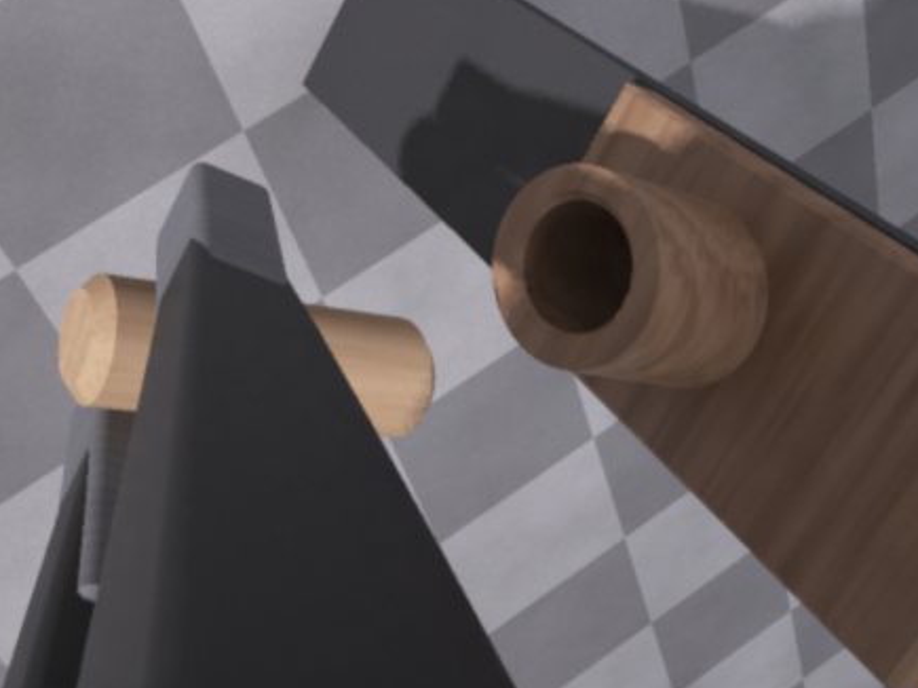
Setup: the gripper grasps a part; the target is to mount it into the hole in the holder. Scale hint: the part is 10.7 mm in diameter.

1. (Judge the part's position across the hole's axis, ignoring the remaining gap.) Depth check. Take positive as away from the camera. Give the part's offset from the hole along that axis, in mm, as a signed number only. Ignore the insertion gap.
+4
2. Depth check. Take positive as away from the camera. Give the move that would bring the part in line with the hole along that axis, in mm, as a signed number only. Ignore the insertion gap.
-4
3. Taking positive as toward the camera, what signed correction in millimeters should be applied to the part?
+4 mm
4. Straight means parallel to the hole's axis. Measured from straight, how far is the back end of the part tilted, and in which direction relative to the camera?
7°, away from the camera
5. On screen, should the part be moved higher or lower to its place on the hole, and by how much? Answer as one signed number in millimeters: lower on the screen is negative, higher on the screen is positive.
+13 mm
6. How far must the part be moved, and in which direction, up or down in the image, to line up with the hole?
13 mm up
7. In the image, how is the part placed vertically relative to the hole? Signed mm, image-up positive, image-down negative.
-13 mm
